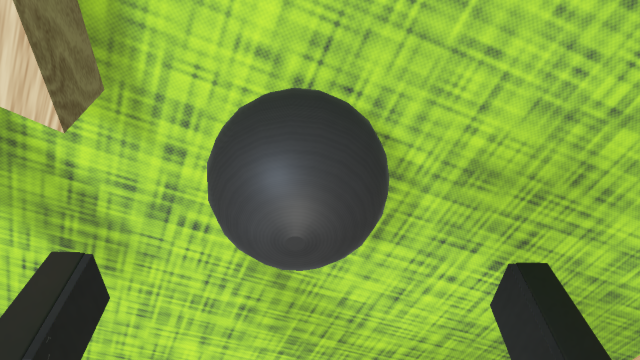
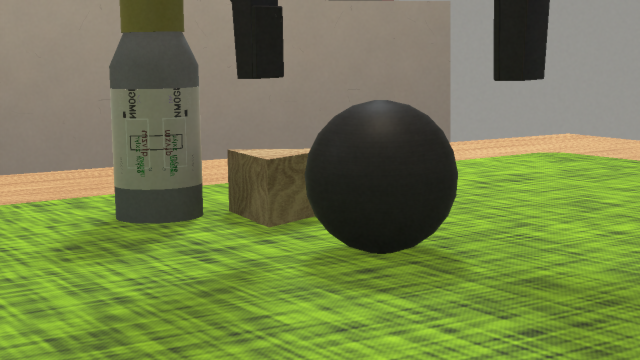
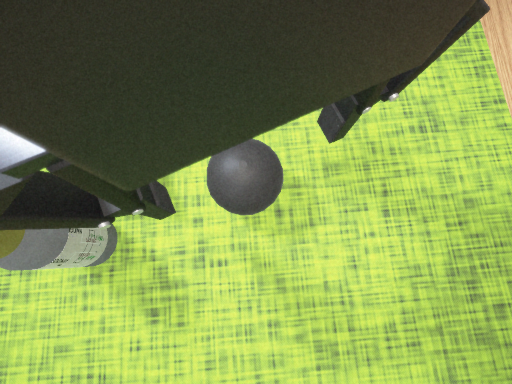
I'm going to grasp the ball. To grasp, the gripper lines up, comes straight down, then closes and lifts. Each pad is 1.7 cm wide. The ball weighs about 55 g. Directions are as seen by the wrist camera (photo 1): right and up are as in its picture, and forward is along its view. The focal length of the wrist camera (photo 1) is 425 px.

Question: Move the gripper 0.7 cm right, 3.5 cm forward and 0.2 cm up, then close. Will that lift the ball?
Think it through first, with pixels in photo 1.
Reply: Open fingertips: (177, 245) and (474, 252)
Their height above the table: 3.5 cm
Way in: clear.
The fingers overlap it by 1.6 cm from their tips.
They meet a corner or a slope.
That's too steep for friction to hold.
Answer: No.
